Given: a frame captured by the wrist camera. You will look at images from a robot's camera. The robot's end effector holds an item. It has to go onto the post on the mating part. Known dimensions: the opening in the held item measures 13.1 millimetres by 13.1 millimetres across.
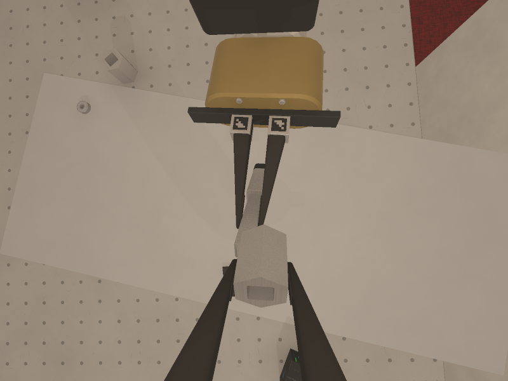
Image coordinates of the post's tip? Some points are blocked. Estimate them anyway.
[243, 253]

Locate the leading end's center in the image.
[263, 241]

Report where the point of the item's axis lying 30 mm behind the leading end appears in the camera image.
[260, 289]

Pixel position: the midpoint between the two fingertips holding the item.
[262, 263]

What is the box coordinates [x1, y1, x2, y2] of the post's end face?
[235, 247, 251, 259]

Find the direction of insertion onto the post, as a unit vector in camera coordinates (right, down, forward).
[0.15, -0.54, 0.83]

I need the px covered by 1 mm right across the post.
1.5

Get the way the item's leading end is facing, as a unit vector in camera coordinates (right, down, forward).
[0.09, -0.62, 0.78]

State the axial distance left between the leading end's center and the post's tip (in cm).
0.31 cm

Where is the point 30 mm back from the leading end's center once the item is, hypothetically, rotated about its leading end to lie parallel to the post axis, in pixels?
[257, 285]

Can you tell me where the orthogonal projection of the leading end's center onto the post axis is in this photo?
[242, 257]

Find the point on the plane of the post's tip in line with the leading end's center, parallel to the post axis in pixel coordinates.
[264, 237]

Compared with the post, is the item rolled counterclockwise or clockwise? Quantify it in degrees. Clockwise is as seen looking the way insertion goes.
0 deg

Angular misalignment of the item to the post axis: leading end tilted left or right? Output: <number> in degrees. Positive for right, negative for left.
-4

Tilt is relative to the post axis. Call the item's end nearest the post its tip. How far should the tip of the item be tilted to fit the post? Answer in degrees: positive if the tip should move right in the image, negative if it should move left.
+4°

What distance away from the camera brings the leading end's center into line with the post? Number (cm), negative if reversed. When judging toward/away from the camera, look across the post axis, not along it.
1.83

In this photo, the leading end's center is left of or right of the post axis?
right

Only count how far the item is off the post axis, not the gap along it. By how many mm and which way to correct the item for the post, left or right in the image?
11.1 mm left

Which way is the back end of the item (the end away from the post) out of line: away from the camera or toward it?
Away from the camera

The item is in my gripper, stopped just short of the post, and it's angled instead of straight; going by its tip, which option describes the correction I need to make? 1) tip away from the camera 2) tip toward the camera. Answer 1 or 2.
1
